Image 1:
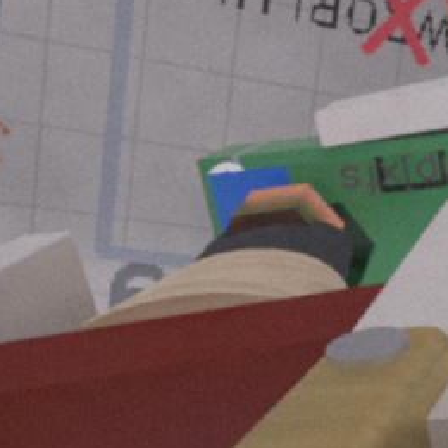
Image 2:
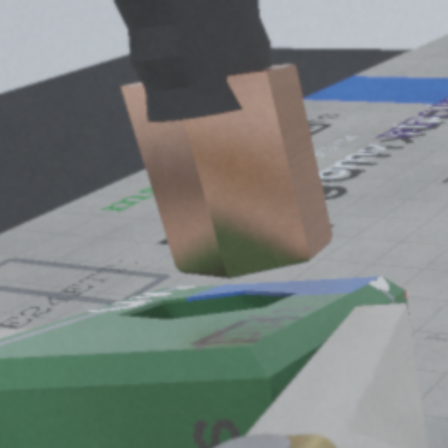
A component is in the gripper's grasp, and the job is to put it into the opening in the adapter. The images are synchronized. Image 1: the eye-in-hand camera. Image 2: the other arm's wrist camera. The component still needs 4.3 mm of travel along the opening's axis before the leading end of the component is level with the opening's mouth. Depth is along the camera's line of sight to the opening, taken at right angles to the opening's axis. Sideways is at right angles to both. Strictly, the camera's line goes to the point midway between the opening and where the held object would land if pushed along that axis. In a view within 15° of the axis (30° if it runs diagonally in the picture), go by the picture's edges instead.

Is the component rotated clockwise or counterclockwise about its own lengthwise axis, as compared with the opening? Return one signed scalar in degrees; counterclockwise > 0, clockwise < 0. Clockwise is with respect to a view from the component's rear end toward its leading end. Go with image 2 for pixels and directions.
0

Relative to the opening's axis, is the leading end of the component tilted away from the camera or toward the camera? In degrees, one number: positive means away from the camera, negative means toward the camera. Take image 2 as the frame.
+7

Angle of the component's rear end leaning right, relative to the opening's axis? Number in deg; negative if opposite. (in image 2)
-5

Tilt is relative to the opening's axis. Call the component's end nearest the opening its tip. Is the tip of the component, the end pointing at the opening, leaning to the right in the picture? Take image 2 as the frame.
Yes
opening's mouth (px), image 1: [321, 250]
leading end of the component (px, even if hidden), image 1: [290, 229]
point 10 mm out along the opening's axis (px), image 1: [305, 267]
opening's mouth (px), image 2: [210, 303]
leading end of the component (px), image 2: [258, 257]
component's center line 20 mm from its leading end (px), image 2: [206, 57]
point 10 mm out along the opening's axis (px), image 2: [192, 206]
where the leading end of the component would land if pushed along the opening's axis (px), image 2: [265, 297]
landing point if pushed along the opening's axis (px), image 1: [298, 223]

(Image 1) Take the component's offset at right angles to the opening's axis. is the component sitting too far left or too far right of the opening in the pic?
too far left

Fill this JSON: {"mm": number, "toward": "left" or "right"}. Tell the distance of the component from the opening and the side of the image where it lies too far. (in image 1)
{"mm": 3.2, "toward": "left"}
